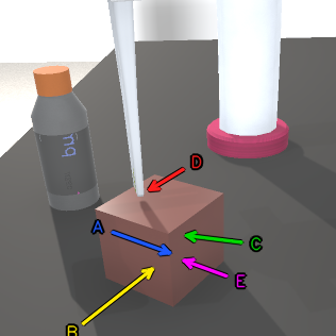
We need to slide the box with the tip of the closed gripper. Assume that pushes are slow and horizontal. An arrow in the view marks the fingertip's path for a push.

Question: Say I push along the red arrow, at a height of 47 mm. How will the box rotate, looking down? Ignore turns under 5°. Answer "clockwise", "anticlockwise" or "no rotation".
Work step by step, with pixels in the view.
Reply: The push goes from (183, 169) to (149, 189).
In the view, it goes mostly left.
The center of mass is at (163, 236). Projected to the push's height, it's at (161, 211).
The push's line passes above the center of mass.
Pushing left, above the center of mass, turns it counterclockwise.
Answer: anticlockwise
